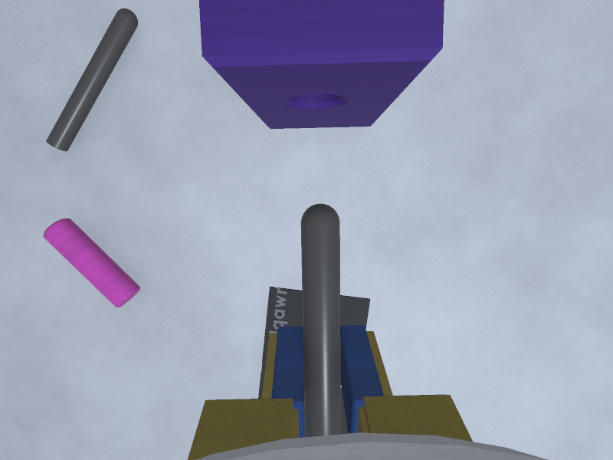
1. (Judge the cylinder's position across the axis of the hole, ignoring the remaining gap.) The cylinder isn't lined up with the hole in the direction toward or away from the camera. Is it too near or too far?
Too far
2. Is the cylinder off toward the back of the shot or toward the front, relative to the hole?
Toward the back
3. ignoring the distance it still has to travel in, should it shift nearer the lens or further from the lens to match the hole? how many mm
nearer the lens, 7 mm
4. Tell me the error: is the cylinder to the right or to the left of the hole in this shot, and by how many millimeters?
To the right, 1 millimeter
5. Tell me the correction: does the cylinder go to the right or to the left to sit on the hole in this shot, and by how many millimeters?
To the left, 1 millimeter
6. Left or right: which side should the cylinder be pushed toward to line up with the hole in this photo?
left
